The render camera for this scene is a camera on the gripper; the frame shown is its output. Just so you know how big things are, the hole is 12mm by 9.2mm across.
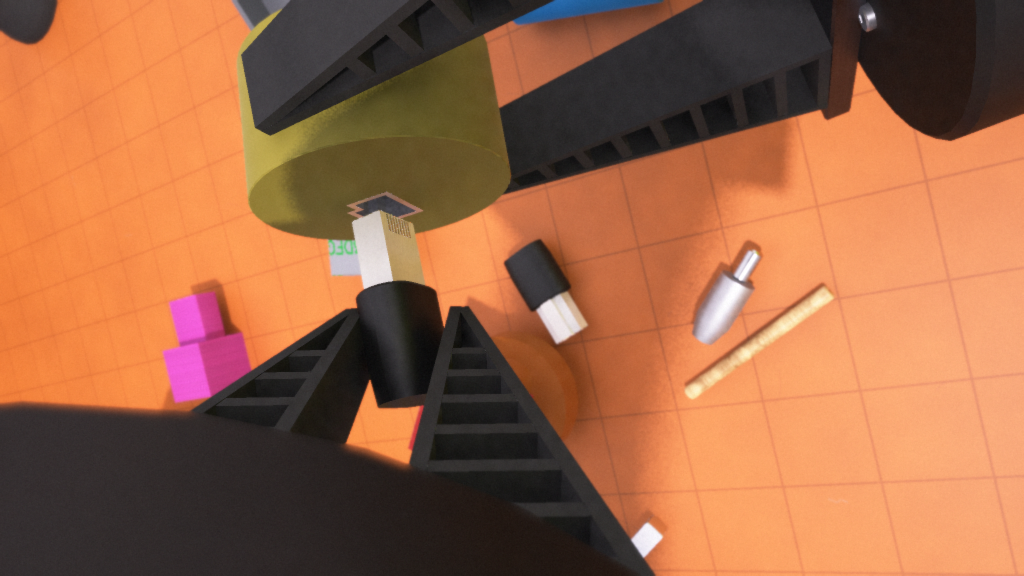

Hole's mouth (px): (386, 208)
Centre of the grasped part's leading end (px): (383, 221)
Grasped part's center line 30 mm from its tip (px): (411, 368)
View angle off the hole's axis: 69°
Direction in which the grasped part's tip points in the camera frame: [-0.22, -0.94, 0.27]
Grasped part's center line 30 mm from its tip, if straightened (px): (403, 370)
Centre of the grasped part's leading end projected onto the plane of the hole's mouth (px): (380, 205)

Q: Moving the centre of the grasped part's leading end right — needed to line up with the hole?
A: Yes

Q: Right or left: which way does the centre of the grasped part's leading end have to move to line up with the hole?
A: Right

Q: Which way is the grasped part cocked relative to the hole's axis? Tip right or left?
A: Left

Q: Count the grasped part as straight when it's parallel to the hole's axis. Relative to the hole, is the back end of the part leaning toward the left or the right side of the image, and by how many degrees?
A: Toward the right side, 3 degrees

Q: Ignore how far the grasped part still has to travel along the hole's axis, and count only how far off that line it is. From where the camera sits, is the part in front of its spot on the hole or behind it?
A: in front

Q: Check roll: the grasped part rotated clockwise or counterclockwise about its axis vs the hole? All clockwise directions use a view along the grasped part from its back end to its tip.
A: Counterclockwise
